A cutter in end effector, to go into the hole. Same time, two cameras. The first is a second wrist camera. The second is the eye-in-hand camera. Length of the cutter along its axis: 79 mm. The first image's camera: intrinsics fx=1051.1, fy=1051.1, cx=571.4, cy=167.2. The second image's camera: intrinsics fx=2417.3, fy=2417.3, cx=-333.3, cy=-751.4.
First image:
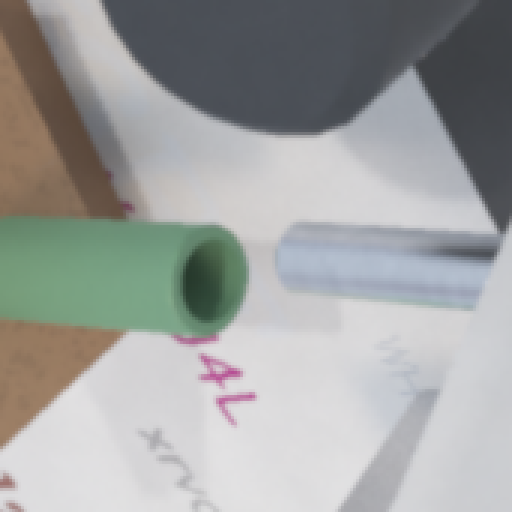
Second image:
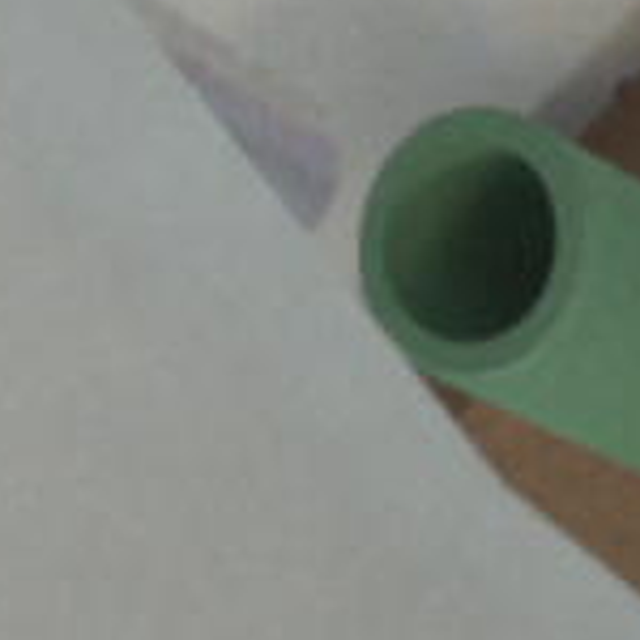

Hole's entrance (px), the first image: (211, 280)
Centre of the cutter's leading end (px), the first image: (293, 256)
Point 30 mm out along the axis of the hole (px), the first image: (415, 294)
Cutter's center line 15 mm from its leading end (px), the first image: (399, 265)
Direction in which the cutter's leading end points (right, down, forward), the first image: [-0.93, -0.04, 0.36]
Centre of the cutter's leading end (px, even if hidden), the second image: (275, 174)
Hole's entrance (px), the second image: (467, 238)
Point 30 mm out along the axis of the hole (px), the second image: (114, 56)
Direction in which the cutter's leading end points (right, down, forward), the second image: [0.71, 0.52, 0.47]
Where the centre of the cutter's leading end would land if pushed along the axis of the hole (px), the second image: (410, 241)
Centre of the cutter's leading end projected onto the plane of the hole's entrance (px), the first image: (215, 252)
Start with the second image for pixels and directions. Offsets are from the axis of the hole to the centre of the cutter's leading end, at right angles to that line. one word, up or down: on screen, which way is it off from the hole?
down
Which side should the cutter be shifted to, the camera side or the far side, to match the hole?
The camera side, 3.3 mm.
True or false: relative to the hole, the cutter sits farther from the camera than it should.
True
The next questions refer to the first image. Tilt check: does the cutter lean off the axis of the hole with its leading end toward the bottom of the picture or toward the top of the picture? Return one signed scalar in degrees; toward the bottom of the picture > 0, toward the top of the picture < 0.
-1
